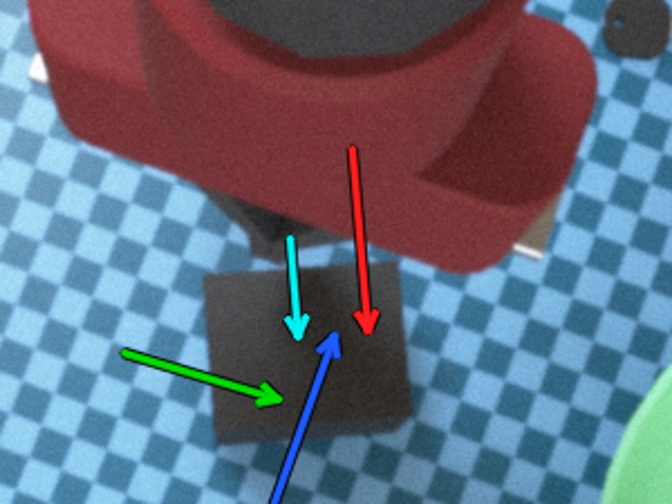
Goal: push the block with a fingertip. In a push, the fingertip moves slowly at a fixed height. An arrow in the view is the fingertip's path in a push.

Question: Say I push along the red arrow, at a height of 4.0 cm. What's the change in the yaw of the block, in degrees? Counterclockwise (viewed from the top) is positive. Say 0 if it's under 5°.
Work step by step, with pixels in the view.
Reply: The push goes from (352, 148) to (368, 330).
In the view, it goes mostly down.
The center of mass is at (302, 356). Projected to the push's height, it's at (306, 347).
The push's line passes right of the center of mass.
Pushing down, right of the center of mass, turns it clockwise.
Answer: -36
